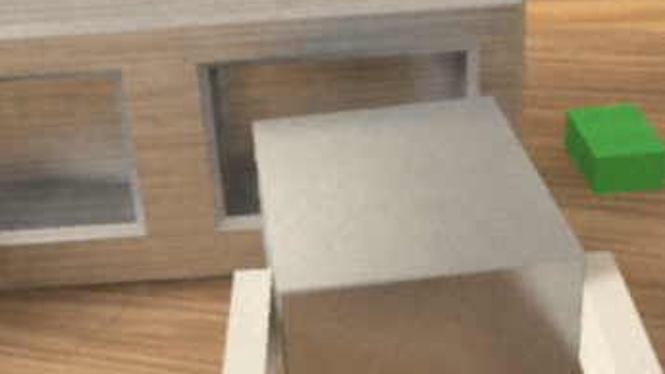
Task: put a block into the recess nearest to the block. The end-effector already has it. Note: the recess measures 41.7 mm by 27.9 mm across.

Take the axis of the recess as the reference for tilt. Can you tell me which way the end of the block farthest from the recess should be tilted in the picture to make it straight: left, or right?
Left
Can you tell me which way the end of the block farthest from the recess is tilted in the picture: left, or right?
Right
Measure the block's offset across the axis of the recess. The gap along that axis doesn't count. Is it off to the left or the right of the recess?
right
